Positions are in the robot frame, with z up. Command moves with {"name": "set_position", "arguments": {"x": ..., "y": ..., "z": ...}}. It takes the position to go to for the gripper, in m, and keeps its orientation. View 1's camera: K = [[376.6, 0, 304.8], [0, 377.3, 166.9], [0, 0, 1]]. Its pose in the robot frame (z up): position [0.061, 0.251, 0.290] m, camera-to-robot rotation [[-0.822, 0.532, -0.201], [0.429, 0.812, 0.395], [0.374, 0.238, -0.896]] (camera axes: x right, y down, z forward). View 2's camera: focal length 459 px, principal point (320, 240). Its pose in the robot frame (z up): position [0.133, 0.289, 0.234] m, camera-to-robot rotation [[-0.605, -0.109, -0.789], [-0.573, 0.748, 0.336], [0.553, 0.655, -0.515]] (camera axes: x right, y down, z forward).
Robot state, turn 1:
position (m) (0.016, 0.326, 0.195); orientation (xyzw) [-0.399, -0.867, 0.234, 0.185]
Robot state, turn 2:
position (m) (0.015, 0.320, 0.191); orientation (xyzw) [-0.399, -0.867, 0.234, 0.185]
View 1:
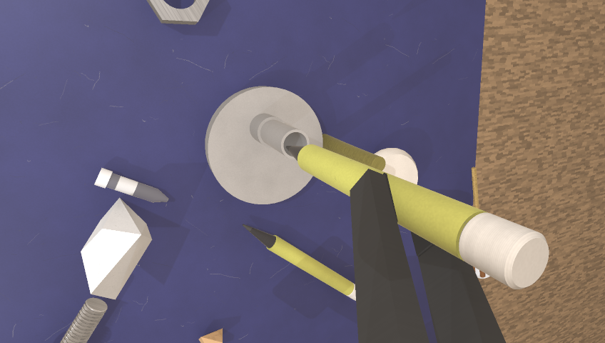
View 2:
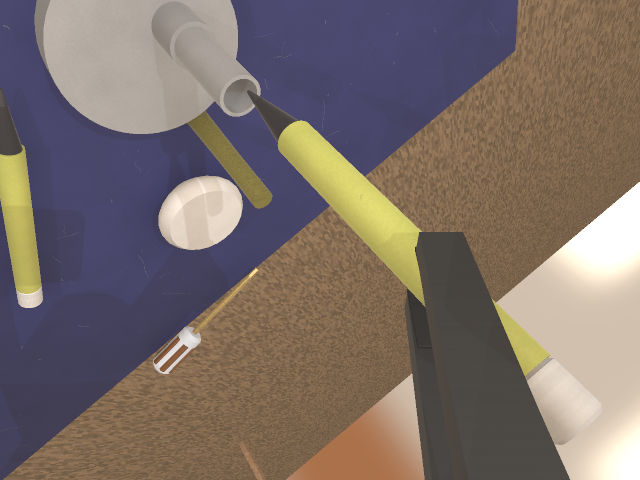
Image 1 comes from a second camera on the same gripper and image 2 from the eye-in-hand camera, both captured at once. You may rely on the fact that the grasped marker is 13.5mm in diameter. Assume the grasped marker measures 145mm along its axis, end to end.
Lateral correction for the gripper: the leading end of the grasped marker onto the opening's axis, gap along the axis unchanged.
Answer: {"name": "set_position", "arguments": {"x": 0.007, "y": 0.326, "z": 0.191}}
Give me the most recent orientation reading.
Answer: [-0.399, -0.867, 0.234, 0.185]
